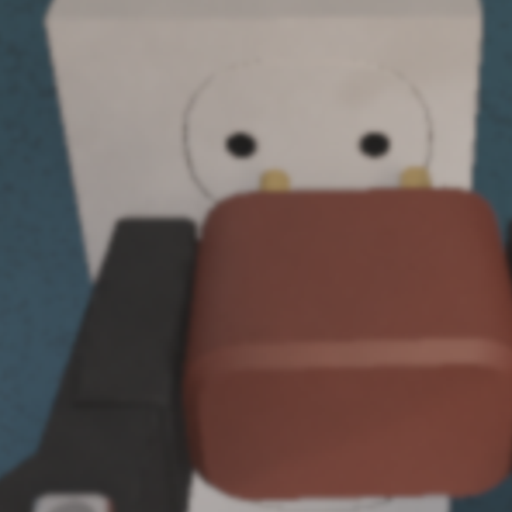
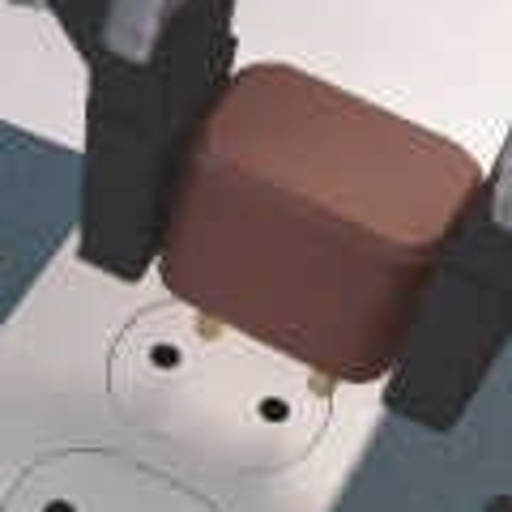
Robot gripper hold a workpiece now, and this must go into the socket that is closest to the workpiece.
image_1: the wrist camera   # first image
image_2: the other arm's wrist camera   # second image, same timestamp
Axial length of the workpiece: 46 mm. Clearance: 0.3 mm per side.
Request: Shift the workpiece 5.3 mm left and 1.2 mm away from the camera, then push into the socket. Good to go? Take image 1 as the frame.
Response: Yes. It's already straight, so go ahead.
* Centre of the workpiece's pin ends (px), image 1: [345, 177]
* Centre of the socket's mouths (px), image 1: [307, 145]
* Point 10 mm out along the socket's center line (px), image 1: [305, 187]
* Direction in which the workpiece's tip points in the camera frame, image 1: [-0.03, -0.58, 0.82]
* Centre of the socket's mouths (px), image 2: [219, 382]
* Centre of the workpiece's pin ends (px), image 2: [263, 359]
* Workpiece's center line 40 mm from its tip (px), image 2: [329, 181]
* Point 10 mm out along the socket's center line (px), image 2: [229, 344]
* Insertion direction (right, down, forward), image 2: [-0.05, 0.55, 0.84]
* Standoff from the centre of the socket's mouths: 9.1 mm
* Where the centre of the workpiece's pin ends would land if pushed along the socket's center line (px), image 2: [252, 393]
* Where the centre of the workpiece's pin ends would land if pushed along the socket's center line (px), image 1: [345, 139]
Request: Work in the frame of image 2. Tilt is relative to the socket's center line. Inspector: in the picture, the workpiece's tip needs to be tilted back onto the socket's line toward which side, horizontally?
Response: Right
